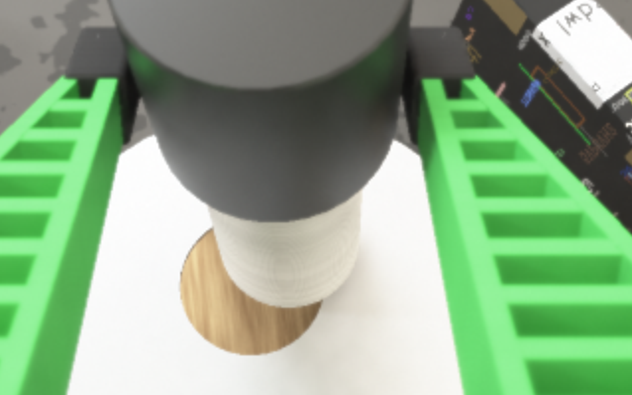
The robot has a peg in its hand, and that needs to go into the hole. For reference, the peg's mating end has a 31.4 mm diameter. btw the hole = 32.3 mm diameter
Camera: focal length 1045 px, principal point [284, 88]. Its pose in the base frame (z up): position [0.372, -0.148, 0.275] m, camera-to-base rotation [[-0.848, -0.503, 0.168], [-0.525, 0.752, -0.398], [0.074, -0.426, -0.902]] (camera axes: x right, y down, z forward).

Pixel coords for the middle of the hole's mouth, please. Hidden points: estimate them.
[252, 282]

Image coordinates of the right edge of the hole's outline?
[324, 277]

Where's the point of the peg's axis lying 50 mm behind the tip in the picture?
[279, 145]

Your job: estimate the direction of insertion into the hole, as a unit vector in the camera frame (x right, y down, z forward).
[0.01, 0.47, 0.88]

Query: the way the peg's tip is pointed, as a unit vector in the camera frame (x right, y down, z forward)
[0.04, 0.47, 0.88]

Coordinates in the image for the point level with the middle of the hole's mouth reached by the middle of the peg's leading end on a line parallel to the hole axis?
[289, 241]

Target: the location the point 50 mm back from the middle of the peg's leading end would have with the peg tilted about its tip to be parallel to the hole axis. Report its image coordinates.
[287, 145]

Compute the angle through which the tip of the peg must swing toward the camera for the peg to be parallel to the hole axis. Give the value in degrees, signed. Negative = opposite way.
0

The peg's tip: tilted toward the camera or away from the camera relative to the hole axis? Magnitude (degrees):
0°

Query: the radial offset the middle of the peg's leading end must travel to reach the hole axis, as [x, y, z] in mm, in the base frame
[2.1, 12.4, -0.3]

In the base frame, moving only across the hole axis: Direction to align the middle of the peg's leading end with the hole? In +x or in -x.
+x

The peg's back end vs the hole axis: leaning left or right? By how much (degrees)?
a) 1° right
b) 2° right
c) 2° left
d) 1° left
c

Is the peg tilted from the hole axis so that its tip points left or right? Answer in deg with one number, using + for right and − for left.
2

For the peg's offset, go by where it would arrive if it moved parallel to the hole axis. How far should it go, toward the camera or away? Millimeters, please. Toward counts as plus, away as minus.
+9 mm

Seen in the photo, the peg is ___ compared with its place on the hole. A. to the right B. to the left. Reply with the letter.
A

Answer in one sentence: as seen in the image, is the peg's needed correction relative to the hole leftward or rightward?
Its needed correction is leftward.

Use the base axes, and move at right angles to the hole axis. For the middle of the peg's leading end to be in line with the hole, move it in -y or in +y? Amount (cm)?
+y, 1.2 cm

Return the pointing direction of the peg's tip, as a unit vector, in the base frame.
[-0.12, -0.02, -0.99]
